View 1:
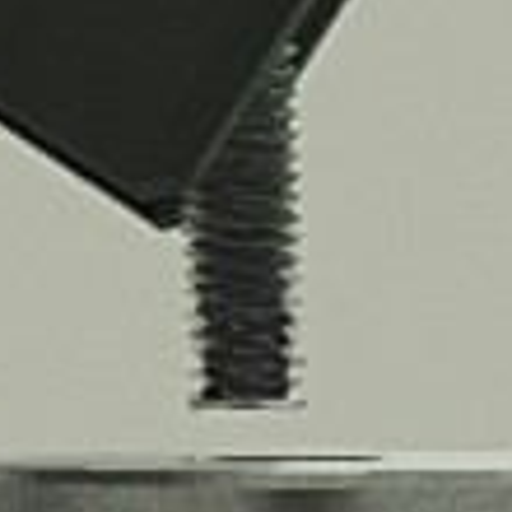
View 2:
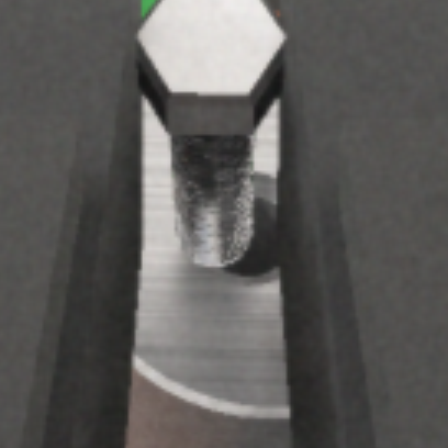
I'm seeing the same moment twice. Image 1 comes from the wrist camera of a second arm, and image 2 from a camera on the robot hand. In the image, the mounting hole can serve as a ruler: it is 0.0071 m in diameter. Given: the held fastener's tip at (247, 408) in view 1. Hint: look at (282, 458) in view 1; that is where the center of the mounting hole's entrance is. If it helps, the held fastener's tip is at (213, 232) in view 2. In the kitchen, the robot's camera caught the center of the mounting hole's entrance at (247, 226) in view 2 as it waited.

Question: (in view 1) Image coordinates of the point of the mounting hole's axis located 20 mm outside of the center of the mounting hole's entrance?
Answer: (282, 16)

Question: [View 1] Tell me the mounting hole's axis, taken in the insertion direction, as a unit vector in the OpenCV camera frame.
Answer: [0.00, 0.99, 0.14]

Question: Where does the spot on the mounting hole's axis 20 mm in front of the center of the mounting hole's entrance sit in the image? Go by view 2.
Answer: (253, 90)

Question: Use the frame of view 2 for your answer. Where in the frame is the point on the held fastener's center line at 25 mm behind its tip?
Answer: (211, 64)

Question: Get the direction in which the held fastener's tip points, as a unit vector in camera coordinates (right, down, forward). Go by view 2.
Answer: [0.02, 0.62, 0.78]

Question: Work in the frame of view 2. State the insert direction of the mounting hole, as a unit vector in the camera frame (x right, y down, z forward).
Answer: [0.01, 0.65, 0.76]

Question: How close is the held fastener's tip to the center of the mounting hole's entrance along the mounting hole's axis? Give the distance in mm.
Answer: 2.3 mm

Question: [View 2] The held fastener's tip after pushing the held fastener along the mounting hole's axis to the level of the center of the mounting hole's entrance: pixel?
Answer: (213, 246)

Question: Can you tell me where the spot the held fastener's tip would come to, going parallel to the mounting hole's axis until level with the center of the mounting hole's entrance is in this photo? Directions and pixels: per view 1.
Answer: (247, 456)

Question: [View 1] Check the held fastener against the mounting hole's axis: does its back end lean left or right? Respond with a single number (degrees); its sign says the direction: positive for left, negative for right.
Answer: 2

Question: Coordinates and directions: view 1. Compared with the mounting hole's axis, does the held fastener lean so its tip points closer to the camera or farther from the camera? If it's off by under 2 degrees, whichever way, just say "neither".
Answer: neither

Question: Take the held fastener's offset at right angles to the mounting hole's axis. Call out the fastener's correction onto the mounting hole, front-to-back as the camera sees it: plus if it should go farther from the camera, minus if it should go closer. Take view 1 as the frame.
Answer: -2.7 mm

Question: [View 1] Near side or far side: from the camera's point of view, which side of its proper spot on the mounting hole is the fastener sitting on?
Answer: Far side

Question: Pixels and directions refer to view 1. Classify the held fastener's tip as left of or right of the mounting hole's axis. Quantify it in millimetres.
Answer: Left, 1.6 mm

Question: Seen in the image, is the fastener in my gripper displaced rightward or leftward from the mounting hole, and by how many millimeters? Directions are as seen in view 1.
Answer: Leftward, 1.6 mm
